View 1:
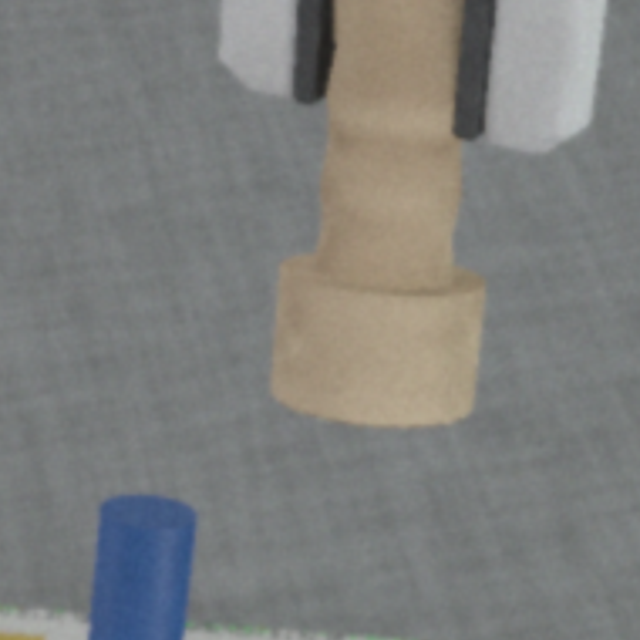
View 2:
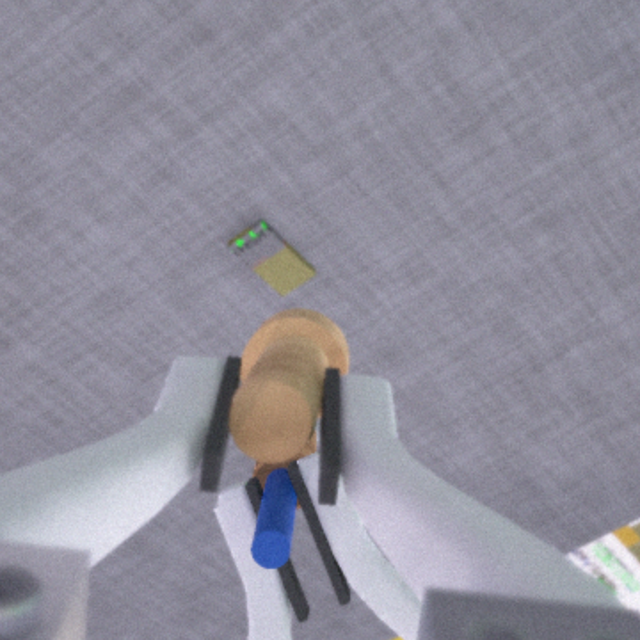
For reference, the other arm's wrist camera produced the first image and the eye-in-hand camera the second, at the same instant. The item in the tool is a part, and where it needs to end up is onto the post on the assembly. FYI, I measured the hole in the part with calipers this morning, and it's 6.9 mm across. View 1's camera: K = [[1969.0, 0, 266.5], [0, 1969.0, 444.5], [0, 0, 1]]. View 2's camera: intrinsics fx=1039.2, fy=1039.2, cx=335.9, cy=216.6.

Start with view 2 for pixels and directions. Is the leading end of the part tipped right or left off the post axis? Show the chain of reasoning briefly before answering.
Leading end at (299,357)
30 mm back along its center line: (279,402)
If it were straight, that would be at (290,403)
The difference has a component of 11.1 px left
At about 7.67 px/mm, that's 11.1 / 7.67 = 1.4 mm
Its rear end leans asin(1.4 / 30) = 3° that way, so its leading end points right
Final answer: Right

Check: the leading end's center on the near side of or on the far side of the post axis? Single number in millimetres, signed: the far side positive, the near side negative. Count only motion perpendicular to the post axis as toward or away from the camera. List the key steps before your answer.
View 2: leading end at (299,357), post at (270,549)
View 1: leading end at (371,400), post at (149,511)
Let g be the gap along the axis, d the offset away from view 2's camera, and s the offset to the right in view 2
s ≈ -1.0 mm
In view 2 it looks -29.3 mm out along the axis: 0.37 g + 0.93 d + 0.01 s = -29.3
In view 1 it looks 10.5 mm out along the axis: 0.94 g - 0.29 d - 0.19 s = 10.5
Solving: g = 1.1 mm, d = -31.9 mm
Final answer: -31.9
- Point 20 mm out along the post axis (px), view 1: (180,211)
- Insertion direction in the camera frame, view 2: [0.00, -0.06, 1.00]
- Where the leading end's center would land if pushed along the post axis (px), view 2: (299,356)
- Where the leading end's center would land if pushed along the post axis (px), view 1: (369,413)
